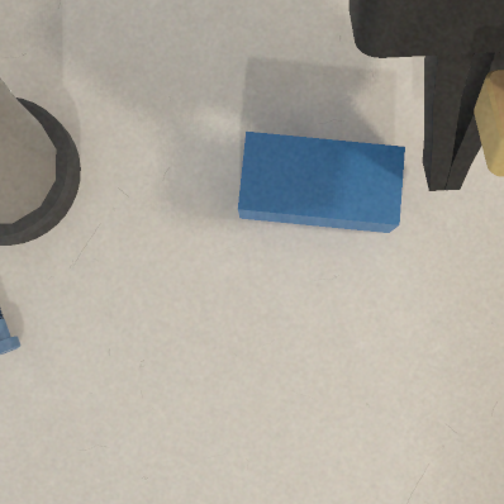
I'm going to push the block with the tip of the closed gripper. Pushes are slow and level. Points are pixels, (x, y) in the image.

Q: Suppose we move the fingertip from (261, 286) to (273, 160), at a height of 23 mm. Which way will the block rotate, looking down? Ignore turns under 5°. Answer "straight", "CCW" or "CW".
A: CW
